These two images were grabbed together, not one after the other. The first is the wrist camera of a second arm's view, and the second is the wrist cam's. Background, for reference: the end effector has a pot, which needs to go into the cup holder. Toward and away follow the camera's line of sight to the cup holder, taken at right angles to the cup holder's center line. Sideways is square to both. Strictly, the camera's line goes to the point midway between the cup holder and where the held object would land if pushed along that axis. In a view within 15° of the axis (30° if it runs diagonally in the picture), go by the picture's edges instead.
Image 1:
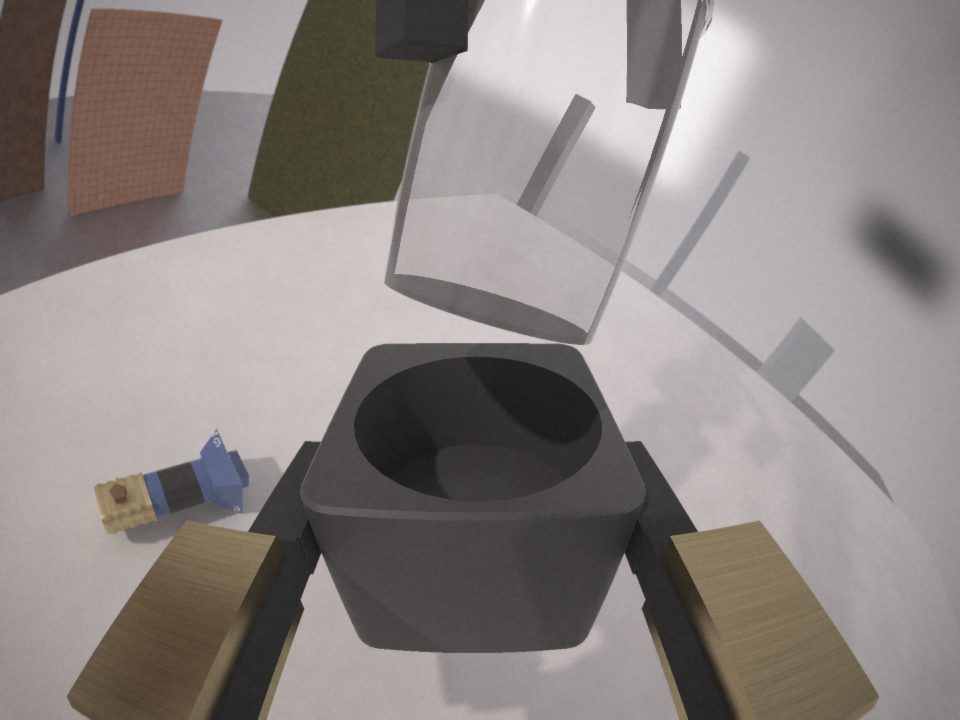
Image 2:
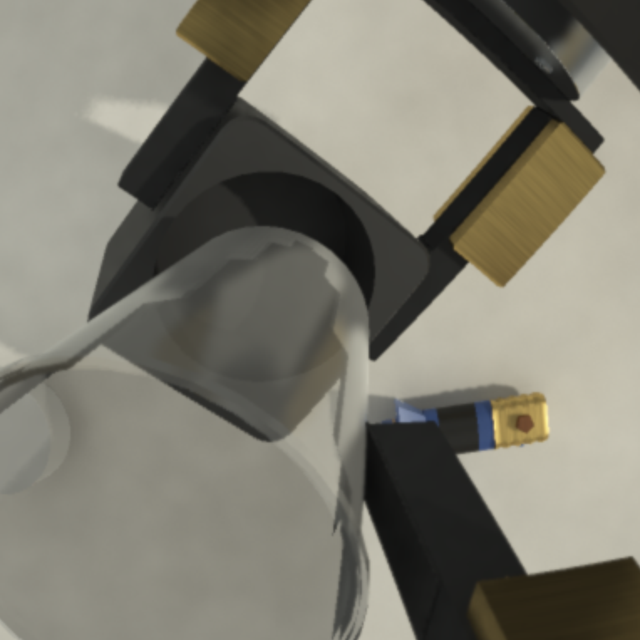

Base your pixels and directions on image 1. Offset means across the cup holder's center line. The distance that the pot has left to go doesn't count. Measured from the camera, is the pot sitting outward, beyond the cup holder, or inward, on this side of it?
Outward
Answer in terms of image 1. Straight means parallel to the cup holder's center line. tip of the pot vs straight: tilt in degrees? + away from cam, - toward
-12°
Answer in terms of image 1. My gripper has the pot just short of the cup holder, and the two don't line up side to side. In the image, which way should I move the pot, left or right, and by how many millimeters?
Left, 2.1 mm
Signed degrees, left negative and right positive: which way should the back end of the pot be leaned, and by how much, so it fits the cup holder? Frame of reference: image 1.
-16°
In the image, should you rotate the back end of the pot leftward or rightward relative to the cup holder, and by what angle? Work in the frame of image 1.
Leftward, 16°
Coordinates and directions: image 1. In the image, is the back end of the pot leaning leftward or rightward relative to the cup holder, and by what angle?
Rightward, 16°
